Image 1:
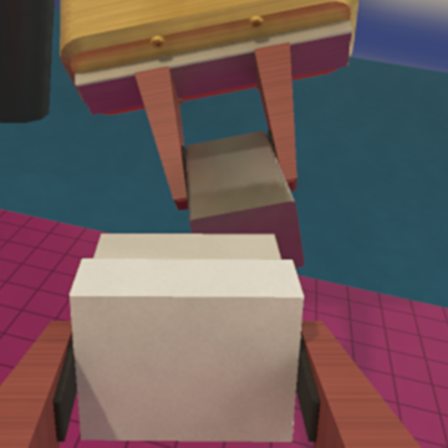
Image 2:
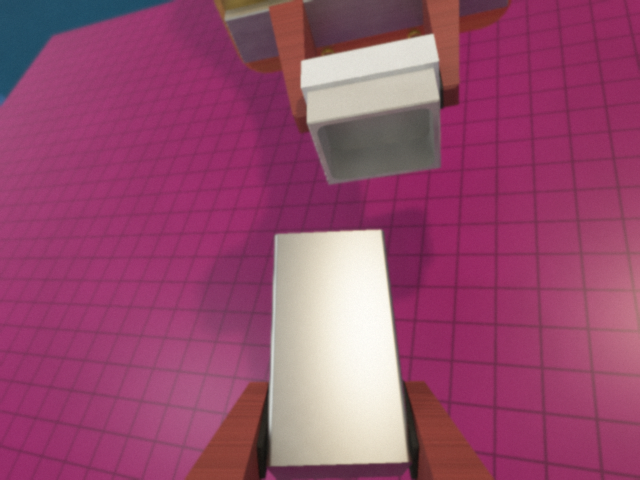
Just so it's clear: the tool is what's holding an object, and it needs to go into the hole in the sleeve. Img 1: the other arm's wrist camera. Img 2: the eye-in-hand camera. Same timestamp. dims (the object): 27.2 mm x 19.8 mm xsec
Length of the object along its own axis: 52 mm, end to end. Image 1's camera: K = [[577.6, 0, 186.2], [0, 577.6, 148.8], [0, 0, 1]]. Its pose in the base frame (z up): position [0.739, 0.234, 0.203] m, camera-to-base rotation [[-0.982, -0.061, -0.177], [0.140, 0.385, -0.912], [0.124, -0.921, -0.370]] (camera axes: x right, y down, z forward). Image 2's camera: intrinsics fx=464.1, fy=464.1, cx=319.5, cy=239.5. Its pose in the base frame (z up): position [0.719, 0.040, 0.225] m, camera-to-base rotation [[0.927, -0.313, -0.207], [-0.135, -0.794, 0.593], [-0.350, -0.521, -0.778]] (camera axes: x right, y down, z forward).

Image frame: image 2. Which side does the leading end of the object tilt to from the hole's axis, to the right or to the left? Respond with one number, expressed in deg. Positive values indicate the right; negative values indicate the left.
-1
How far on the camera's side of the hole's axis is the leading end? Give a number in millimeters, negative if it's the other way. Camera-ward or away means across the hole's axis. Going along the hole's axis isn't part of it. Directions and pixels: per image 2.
-7.2
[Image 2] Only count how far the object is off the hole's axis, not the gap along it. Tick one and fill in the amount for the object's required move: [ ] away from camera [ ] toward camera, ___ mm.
Toward camera, 7.2 mm
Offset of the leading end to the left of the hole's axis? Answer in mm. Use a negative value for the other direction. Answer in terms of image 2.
+14.4
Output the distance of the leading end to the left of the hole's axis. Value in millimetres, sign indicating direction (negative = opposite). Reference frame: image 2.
+14.4
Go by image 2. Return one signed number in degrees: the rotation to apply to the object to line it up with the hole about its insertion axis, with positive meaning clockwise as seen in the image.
-11
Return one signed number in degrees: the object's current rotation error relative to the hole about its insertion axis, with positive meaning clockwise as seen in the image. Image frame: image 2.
11
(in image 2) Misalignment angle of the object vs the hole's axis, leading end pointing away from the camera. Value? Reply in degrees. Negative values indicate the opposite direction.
+2
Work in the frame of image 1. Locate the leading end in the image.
x=247, y=243
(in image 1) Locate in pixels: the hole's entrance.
x=187, y=291
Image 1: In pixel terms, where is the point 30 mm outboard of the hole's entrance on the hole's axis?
x=188, y=224
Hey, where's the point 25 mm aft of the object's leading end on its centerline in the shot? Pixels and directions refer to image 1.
x=238, y=200
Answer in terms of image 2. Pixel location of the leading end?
x=330, y=253
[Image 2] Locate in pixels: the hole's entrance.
x=378, y=147
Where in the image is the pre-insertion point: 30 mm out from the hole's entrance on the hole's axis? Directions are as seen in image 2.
x=386, y=238
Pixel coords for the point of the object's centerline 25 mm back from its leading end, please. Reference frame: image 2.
x=333, y=344
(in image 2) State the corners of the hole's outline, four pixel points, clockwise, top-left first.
x=314, y=127, x=432, y=106, x=435, y=165, x=333, y=181
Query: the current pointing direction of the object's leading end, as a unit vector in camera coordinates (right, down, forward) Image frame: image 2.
[-0.02, -0.83, 0.56]
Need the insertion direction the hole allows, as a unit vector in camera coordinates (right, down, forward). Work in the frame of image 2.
[0.00, -0.85, 0.52]
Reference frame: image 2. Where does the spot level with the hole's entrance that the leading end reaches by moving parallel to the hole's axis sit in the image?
x=328, y=167
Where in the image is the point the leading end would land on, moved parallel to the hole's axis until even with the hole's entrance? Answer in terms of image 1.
x=260, y=312
